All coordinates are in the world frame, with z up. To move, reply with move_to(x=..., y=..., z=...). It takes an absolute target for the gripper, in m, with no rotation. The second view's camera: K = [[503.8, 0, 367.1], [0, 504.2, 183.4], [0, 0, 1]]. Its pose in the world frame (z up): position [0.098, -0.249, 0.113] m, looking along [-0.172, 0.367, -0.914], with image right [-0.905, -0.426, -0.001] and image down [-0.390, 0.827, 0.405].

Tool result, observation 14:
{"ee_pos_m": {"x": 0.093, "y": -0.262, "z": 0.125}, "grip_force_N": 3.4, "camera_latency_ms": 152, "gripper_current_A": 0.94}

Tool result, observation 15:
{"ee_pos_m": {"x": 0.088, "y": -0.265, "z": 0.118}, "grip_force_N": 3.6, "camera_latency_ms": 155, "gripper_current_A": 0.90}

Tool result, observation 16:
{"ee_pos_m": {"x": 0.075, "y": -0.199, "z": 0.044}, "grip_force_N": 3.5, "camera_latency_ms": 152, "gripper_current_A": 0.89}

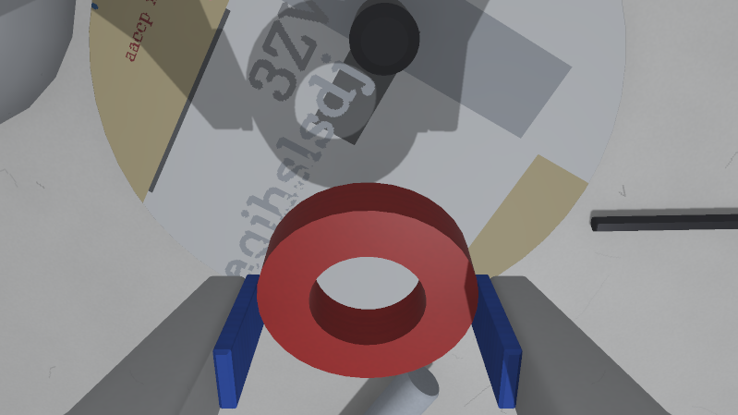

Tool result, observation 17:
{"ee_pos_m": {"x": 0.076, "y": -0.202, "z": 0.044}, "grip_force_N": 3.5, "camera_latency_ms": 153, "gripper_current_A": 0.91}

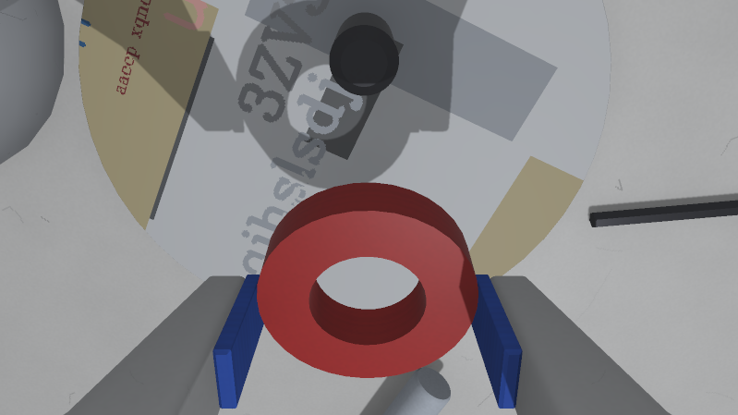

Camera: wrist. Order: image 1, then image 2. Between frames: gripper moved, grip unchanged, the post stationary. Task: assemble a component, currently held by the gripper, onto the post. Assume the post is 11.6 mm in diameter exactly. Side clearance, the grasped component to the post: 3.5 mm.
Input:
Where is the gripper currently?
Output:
{"x": 0.076, "y": -0.202, "z": 0.044}
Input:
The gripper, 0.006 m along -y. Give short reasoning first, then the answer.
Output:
Now at {"x": 0.076, "y": -0.202, "z": 0.044}
Move by {"x": 0.000, "y": -0.006, "z": 0.000}
x: 0.076 + 0.000 = 0.076
y: -0.202 - 0.006 = -0.208
z: 0.044 + 0.000 = 0.044
Answer: move_to(x=0.076, y=-0.208, z=0.044)
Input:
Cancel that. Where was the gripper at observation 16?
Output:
{"x": 0.075, "y": -0.199, "z": 0.044}
